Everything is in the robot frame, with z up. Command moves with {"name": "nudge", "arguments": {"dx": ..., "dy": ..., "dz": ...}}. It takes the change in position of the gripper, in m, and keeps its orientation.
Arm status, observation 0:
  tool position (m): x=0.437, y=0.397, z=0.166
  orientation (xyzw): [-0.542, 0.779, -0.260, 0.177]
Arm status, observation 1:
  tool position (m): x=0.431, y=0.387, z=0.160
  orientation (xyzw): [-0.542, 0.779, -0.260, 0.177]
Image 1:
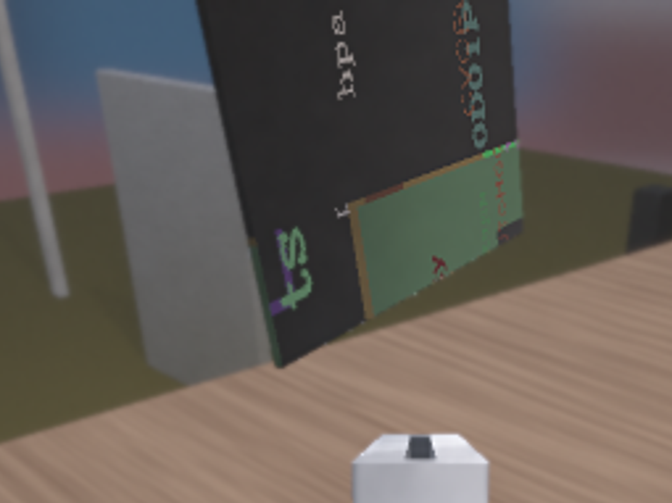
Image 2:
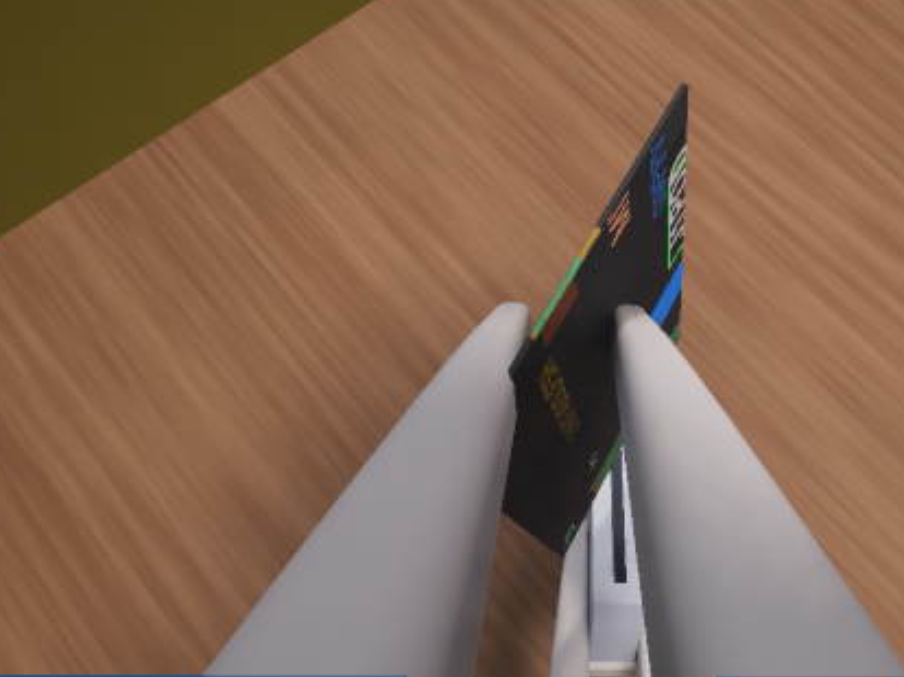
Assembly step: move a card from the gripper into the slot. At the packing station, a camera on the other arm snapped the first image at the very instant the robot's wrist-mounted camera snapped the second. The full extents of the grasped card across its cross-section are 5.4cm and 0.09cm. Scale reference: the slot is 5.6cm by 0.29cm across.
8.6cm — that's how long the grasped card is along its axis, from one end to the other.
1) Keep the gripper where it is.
{"name": "nudge", "arguments": {"dx": 0.000, "dy": 0.000, "dz": 0.000}}
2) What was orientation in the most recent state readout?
[-0.542, 0.779, -0.260, 0.177]
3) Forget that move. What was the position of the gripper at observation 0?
x=0.437, y=0.397, z=0.166
